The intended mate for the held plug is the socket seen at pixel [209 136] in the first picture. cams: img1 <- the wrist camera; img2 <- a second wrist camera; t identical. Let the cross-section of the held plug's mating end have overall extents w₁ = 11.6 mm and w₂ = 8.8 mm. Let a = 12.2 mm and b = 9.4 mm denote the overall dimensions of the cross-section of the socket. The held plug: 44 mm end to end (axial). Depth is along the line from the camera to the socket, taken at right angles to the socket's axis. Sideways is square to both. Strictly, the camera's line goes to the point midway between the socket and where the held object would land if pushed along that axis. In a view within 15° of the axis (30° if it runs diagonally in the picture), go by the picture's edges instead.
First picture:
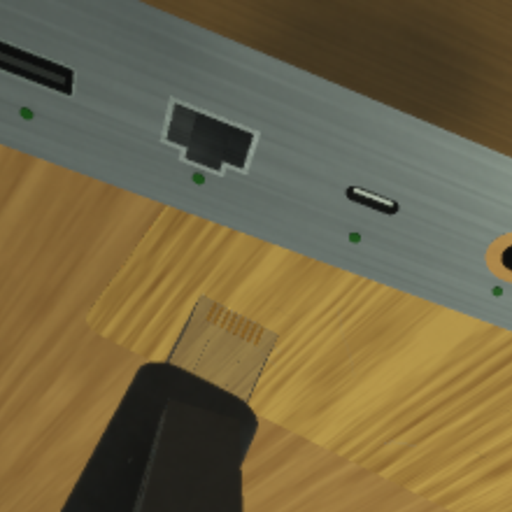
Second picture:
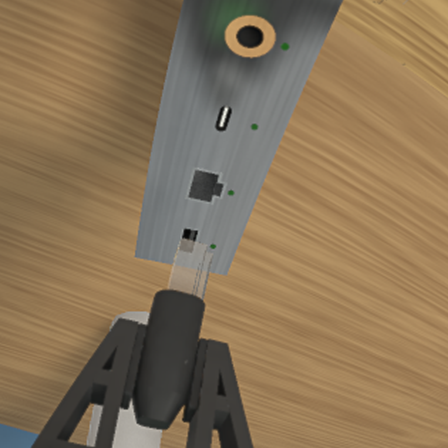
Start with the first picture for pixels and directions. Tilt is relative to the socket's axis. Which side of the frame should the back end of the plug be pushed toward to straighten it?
Right

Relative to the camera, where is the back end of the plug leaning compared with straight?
Toward the camera

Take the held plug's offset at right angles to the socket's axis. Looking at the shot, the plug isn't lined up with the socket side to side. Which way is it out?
Right

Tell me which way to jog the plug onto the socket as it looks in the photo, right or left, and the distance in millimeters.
Left, 10.2 millimeters
